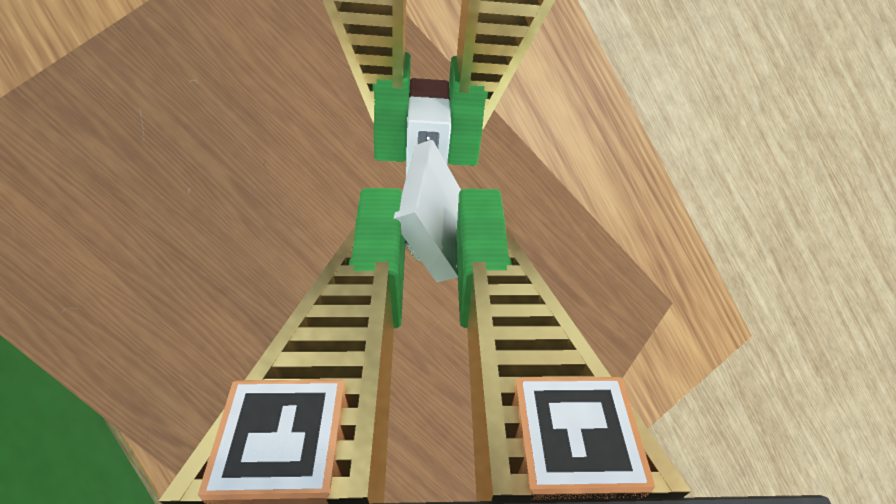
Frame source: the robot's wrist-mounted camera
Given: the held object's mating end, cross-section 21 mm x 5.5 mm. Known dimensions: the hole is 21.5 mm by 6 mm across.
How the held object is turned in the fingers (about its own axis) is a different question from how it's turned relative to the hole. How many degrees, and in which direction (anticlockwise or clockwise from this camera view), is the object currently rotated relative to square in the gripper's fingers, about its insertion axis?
27°, anticlockwise
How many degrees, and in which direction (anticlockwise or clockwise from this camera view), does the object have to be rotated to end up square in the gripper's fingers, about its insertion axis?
27°, clockwise
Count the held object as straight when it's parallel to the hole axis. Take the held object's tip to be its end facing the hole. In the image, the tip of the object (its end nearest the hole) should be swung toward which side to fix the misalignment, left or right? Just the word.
left
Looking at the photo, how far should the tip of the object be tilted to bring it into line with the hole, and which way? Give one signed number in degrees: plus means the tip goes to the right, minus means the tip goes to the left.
-7°
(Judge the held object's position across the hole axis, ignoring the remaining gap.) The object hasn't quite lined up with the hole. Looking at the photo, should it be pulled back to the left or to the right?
It should be pulled back to the left.
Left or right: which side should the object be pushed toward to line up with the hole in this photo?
left
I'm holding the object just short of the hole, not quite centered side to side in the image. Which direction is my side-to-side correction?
Leftward.
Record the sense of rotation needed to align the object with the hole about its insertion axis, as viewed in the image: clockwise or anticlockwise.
clockwise
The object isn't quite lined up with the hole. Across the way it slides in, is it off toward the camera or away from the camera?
toward
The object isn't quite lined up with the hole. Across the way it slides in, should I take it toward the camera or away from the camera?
away
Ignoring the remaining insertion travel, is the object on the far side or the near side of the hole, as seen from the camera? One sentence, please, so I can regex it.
It is on the near side.
